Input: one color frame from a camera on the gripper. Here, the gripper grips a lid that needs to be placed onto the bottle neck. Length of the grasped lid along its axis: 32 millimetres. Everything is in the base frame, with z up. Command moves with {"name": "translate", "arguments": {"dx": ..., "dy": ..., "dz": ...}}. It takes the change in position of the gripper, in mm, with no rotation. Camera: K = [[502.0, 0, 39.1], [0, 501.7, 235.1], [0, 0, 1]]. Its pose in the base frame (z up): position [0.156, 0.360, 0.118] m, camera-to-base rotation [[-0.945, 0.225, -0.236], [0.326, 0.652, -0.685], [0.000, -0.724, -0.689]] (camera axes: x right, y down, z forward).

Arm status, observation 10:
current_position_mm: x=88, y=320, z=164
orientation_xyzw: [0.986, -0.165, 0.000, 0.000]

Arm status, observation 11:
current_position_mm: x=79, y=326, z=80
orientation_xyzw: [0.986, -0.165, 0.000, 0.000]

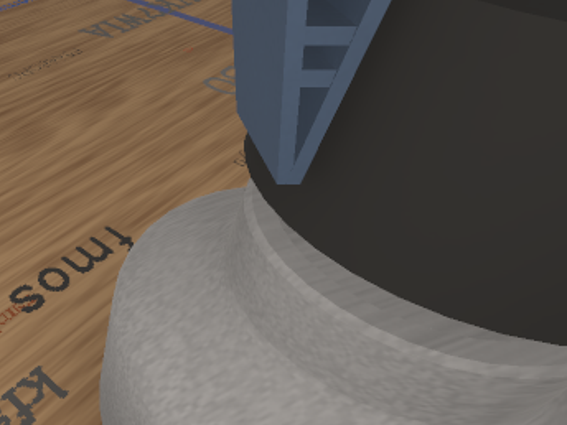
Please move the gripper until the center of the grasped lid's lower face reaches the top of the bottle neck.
{"name": "translate", "arguments": {"dx": 0, "dy": 0, "dz": -9}}
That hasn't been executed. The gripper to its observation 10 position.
{"name": "translate", "arguments": {"dx": 9, "dy": -6, "dz": 84}}
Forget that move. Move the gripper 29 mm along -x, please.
{"name": "translate", "arguments": {"dx": -29, "dy": 0, "dz": 0}}
